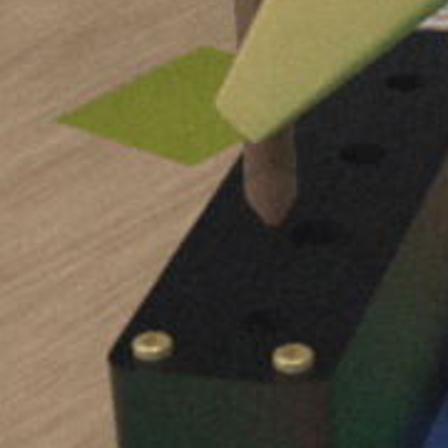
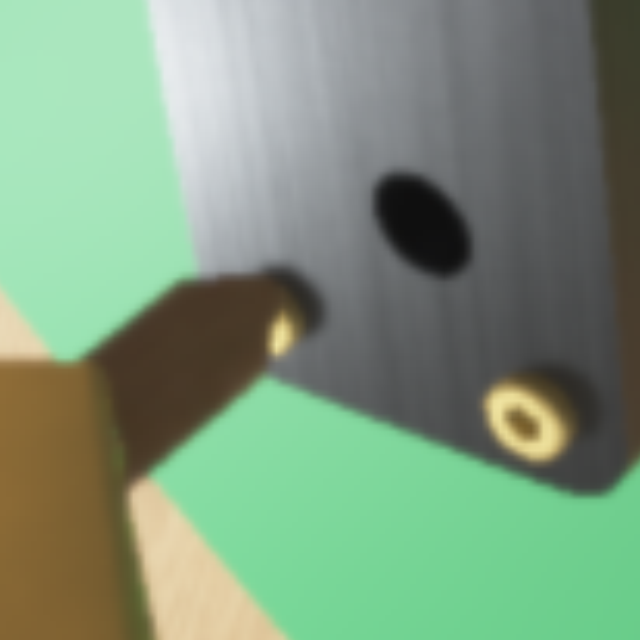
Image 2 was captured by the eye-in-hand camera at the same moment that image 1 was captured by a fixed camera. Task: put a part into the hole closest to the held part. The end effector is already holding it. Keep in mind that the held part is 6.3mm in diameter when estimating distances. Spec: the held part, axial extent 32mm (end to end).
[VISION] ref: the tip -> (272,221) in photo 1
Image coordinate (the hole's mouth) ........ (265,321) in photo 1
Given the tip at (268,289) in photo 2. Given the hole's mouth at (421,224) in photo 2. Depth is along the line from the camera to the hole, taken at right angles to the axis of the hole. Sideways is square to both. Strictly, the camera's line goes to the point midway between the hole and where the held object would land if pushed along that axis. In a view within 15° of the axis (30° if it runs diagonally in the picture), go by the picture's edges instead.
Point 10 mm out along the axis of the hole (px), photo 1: (261,250)
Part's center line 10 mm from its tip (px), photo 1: (268,150)
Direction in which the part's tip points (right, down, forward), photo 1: [0.05, 0.81, 0.59]
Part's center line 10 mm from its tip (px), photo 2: (130,403)
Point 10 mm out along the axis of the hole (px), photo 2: (298,325)
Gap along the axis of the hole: 12.2 mm
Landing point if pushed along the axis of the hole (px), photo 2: (422,167)
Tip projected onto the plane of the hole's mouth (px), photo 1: (278,307)
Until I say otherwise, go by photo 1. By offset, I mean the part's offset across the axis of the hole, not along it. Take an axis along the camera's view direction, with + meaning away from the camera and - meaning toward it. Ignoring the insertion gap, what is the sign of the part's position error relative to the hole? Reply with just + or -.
+
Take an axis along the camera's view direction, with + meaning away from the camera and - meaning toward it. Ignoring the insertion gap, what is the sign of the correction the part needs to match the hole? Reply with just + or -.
-
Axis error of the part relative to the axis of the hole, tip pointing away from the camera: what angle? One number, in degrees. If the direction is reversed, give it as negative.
+1
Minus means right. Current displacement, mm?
-1.7 mm
